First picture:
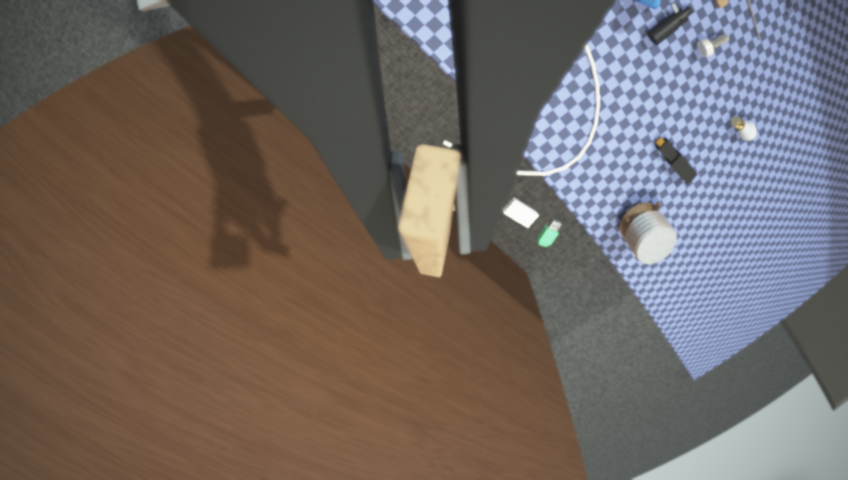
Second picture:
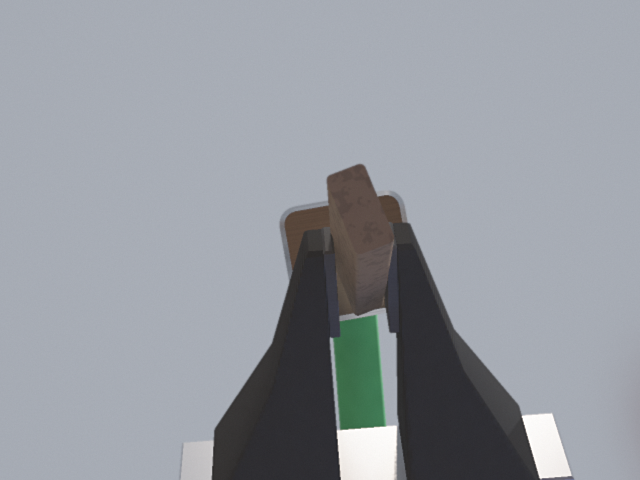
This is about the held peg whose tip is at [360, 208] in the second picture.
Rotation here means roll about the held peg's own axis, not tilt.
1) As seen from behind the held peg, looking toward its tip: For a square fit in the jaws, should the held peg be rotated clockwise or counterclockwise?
Counterclockwise

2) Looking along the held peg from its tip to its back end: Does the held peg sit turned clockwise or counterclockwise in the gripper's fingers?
Counterclockwise
